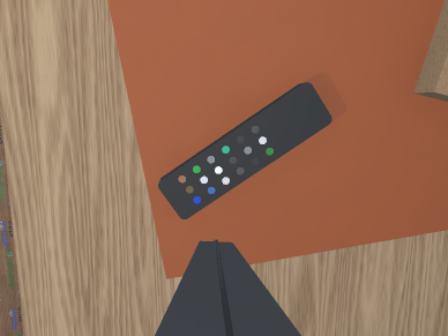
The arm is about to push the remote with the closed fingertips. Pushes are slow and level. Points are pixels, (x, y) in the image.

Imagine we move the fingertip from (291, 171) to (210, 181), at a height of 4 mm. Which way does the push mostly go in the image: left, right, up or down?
left

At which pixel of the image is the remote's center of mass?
(242, 151)

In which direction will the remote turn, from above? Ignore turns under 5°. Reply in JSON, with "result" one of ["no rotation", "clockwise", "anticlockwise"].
{"result": "clockwise"}
